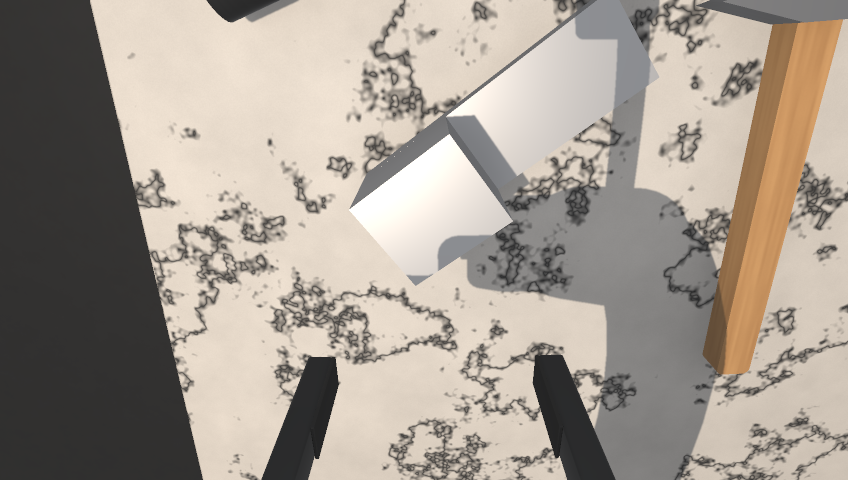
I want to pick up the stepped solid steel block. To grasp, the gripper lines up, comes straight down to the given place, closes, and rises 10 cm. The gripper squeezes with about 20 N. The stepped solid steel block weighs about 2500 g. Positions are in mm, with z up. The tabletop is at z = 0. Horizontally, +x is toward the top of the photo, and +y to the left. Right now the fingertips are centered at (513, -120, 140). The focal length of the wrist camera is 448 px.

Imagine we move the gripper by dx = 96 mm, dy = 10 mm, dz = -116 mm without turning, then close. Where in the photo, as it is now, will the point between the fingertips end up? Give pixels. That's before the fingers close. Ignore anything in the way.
(415, 84)

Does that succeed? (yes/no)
no

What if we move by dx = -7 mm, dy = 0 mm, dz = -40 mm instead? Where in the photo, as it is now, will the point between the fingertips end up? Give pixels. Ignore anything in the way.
(434, 325)

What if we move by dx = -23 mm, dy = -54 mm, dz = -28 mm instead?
(550, 370)
